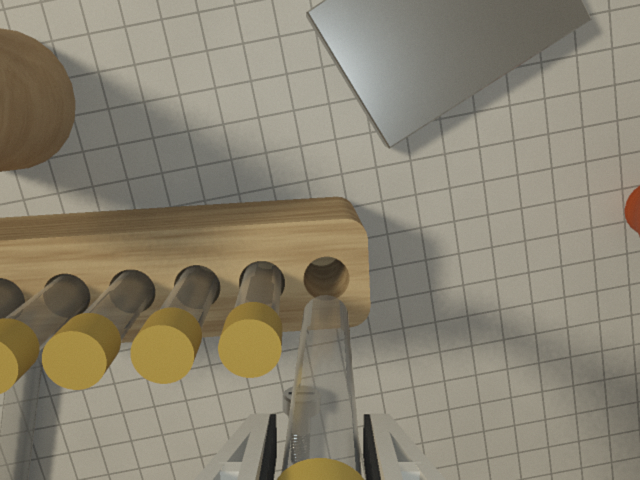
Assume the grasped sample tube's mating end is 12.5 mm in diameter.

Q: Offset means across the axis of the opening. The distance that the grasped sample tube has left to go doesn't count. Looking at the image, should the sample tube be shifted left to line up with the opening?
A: No
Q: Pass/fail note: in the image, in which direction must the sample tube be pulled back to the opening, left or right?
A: Right
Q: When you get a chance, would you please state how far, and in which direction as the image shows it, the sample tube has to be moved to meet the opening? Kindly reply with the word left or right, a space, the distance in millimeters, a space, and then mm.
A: right 2 mm
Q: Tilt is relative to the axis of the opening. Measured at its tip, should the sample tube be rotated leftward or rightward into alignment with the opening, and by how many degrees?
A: Leftward, 3°
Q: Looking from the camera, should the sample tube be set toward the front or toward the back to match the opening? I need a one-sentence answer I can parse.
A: It should be set toward the front.
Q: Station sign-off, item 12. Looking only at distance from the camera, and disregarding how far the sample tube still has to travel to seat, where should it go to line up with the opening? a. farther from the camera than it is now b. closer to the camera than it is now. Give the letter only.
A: b
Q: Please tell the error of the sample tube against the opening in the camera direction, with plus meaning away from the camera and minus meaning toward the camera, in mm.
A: +1 mm
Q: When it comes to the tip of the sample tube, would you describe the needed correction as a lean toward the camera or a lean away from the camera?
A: Toward
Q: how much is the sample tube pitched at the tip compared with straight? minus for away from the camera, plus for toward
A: -2°
